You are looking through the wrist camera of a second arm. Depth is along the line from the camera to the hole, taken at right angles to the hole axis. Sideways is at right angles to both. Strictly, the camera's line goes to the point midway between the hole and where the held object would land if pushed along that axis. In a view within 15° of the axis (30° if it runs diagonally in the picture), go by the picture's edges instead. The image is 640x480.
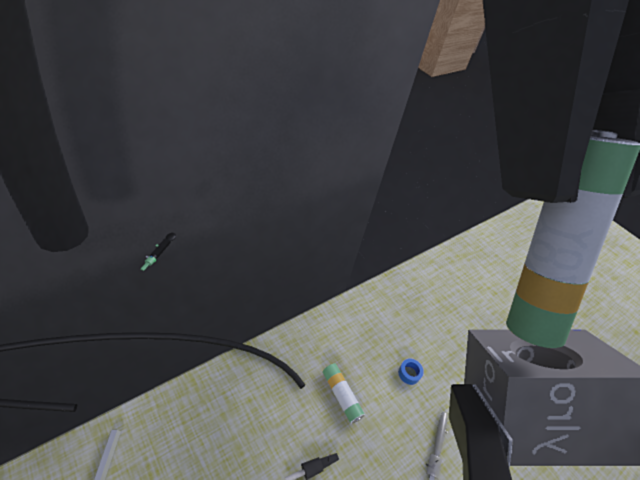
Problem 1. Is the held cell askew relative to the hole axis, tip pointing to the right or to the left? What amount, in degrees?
Left, 10°
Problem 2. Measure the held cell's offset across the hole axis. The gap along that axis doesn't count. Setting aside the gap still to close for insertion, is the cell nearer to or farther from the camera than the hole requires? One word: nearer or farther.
nearer
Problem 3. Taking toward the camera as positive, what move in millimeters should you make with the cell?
-9.0 mm
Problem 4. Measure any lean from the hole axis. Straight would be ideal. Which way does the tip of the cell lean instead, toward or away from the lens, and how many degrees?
Away from the lens, 5°
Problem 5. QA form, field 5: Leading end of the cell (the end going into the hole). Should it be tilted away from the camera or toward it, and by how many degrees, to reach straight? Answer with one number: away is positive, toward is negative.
-5°
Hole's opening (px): (545,352)
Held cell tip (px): (534,332)
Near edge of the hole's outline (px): (544,364)
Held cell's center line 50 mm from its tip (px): (602,137)
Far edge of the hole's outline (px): (546,342)
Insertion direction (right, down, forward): [0.00, 0.98, 0.20]
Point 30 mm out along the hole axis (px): (558,248)
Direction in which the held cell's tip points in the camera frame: [-0.10, 0.93, 0.36]
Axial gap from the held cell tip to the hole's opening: 9.0 mm
